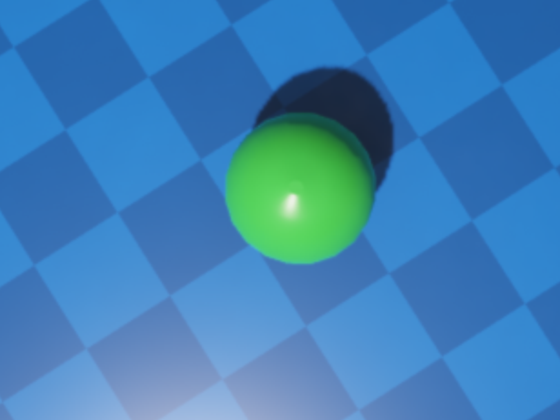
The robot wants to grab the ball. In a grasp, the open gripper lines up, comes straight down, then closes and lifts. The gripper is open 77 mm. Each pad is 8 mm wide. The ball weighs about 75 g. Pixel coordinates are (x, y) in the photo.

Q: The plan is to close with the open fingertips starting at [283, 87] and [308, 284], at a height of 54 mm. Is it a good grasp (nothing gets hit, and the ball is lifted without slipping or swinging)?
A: No.
